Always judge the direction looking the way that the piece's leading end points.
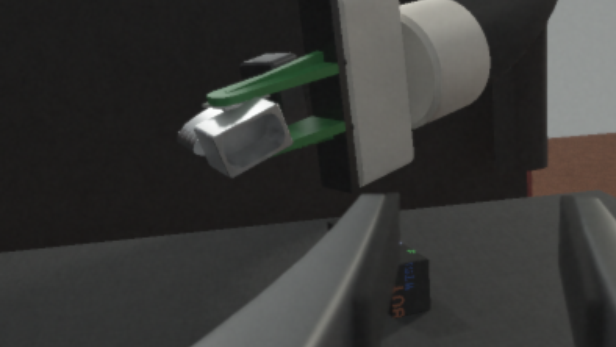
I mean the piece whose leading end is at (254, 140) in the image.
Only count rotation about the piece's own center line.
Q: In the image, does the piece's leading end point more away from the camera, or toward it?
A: Toward
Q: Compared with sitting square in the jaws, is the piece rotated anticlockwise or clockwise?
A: Clockwise
